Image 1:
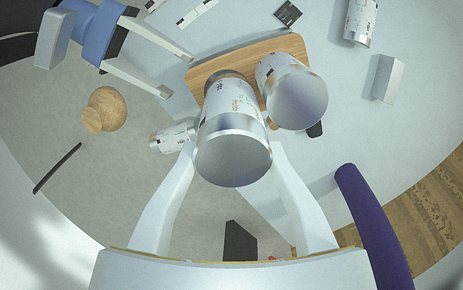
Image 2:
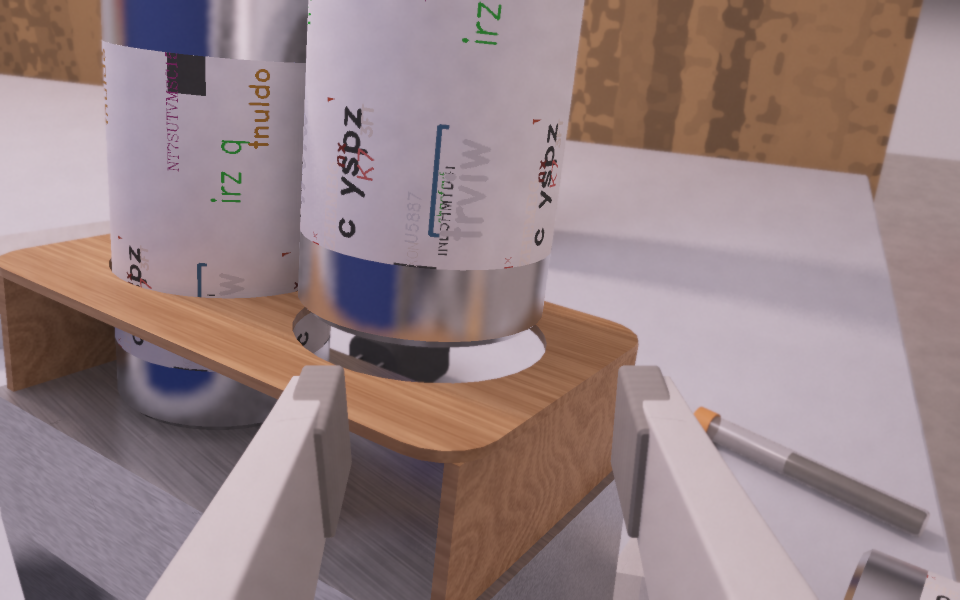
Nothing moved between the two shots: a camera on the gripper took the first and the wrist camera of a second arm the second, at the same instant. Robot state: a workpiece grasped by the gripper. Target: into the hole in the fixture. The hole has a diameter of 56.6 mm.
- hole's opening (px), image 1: (227, 92)
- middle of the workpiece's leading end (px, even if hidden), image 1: (230, 94)
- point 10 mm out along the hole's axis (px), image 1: (227, 95)
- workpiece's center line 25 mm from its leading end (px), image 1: (230, 104)
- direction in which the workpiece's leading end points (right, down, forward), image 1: [-0.02, -0.64, 0.77]
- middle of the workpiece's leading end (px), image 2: (421, 305)
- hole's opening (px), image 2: (421, 328)
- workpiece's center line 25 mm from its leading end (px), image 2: (430, 197)
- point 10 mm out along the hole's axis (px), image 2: (424, 286)
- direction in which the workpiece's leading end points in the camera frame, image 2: [-0.10, 0.95, 0.30]
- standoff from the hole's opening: 0.41 cm
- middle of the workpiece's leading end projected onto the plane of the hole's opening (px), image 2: (419, 322)
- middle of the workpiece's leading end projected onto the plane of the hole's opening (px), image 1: (230, 93)
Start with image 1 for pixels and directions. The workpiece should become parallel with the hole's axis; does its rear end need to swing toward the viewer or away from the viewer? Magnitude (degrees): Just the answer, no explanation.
toward, 1°
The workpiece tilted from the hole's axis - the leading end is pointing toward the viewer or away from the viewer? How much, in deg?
toward, 1°
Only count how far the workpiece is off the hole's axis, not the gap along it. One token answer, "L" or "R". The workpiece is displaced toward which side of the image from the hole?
R
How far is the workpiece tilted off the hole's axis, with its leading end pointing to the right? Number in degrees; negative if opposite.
-1
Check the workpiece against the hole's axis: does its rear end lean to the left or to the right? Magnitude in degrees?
right, 1°
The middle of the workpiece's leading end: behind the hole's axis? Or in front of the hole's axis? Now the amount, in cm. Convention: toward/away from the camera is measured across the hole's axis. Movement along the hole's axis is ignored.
behind, 0.17 cm
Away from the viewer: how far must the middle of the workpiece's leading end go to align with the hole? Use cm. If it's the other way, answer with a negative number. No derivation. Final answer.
-0.17
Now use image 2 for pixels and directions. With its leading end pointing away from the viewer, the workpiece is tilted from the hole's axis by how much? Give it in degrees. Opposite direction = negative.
-1
